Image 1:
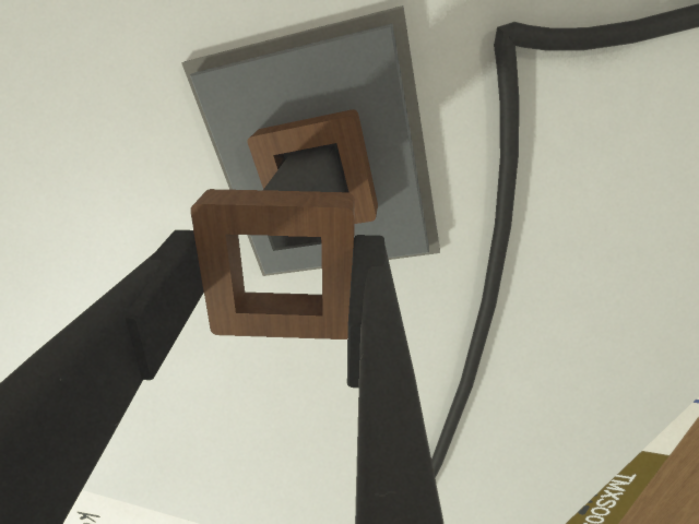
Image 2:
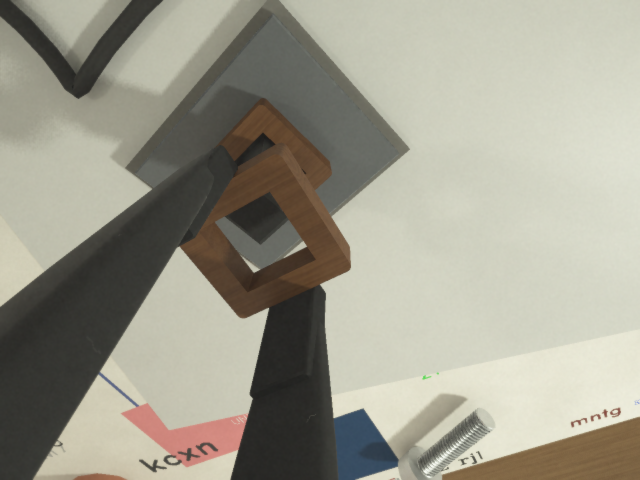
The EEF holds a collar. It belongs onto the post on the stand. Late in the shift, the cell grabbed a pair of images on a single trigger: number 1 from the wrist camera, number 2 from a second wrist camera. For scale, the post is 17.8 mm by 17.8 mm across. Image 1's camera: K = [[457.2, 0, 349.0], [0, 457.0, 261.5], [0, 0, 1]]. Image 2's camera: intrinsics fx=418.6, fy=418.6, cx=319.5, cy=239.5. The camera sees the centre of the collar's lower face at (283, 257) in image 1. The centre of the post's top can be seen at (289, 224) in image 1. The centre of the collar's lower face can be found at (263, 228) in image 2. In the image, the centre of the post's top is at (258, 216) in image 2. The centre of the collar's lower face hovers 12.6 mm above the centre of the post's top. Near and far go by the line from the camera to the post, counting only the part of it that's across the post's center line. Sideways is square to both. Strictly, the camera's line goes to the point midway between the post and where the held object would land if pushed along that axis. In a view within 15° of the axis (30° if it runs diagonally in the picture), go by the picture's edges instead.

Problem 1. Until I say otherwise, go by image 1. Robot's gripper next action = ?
Tilt the collar's back end 3° left and 5° farther from the camera, pivoting on its leading end. Roll it 14° counterclockwise, as seen from its back end. Shift the collar 2.6 mm left and 3.0 mm closer to the camera. Then slide it straight on.
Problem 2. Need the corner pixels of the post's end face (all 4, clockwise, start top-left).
(260, 207), (305, 199), (318, 242), (275, 248)
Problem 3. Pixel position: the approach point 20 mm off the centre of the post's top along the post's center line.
(271, 258)
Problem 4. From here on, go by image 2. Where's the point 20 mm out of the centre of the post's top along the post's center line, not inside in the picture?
(253, 249)
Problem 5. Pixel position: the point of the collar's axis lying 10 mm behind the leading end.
(258, 244)
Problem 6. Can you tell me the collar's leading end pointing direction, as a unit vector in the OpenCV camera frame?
[0.04, -0.48, 0.87]
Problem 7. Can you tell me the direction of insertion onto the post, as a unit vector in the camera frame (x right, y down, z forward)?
[-0.05, -0.53, 0.85]
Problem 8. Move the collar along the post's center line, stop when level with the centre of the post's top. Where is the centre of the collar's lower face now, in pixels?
(266, 208)
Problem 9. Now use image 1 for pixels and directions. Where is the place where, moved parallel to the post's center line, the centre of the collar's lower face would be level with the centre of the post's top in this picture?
(293, 236)
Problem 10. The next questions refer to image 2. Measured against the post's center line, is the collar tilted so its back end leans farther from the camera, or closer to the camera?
Closer
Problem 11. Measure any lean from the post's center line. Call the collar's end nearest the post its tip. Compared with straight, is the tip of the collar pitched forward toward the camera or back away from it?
The tip is pitched back away from the camera.
